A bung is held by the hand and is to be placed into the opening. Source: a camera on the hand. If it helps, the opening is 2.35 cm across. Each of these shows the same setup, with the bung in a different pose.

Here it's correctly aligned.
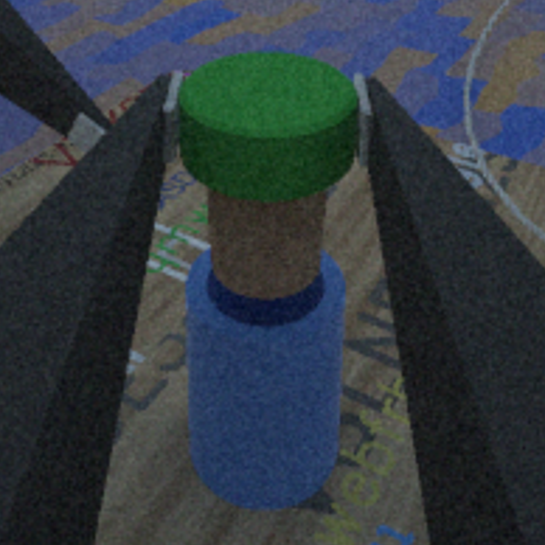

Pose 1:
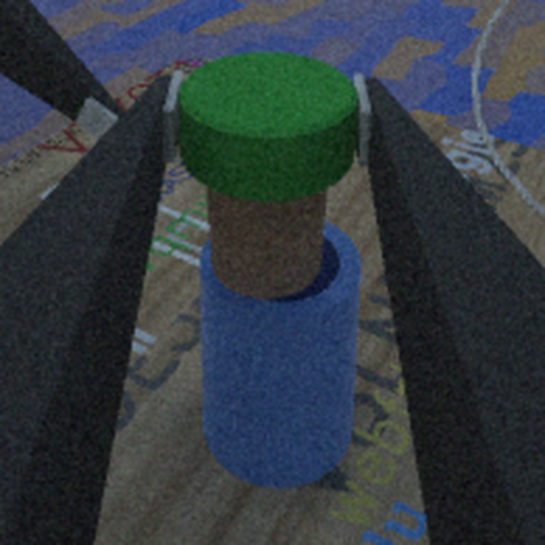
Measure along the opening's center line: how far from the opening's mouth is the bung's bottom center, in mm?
0.1 mm

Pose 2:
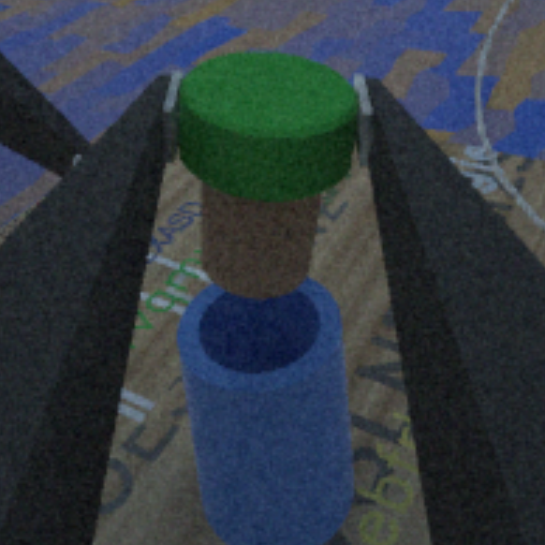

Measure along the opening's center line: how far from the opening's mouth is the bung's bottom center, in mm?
9.7 mm

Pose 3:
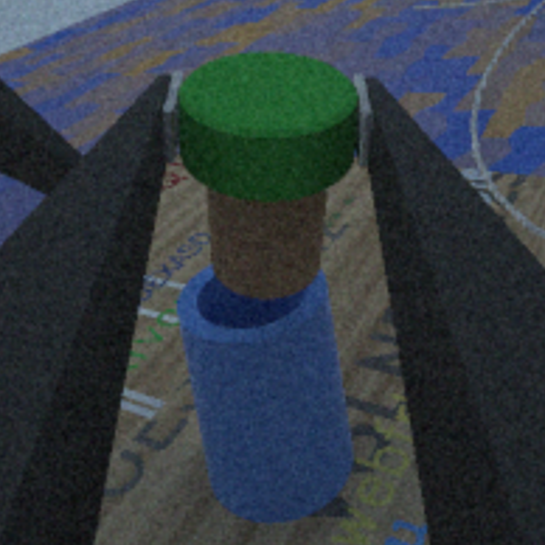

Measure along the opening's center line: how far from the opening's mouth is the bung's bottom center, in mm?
11.5 mm

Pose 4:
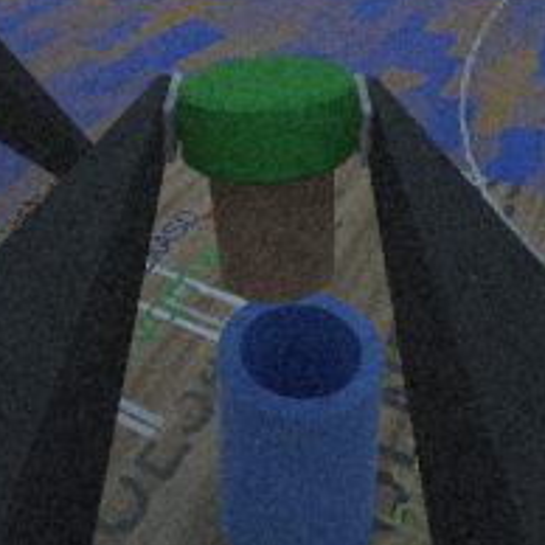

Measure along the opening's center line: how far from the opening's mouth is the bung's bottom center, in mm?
15.5 mm

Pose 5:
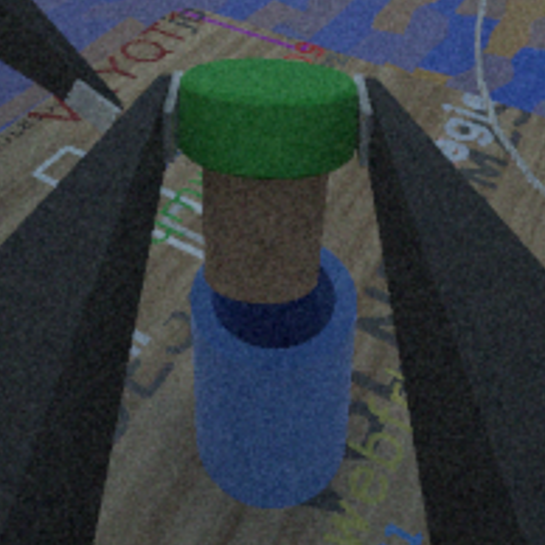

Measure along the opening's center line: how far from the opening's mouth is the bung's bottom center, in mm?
5.3 mm

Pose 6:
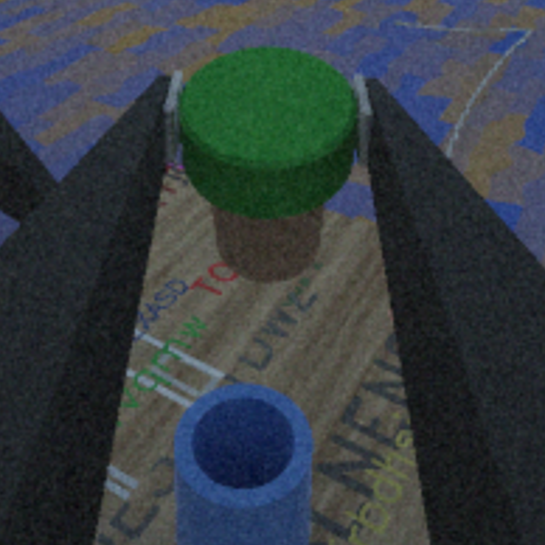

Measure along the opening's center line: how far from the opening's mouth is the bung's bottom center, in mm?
54.9 mm

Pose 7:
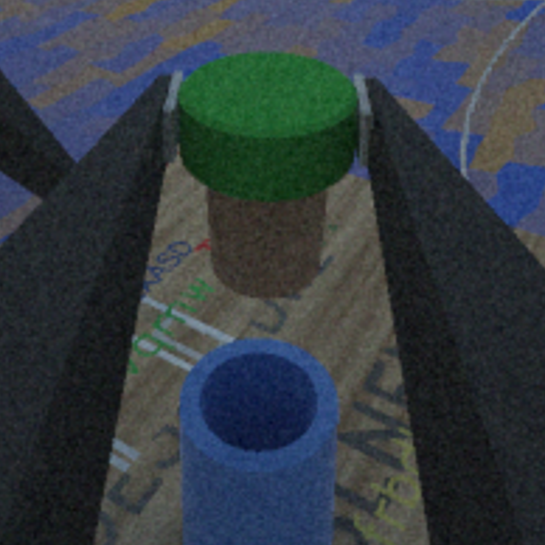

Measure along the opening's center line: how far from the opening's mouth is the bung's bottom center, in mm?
27.9 mm
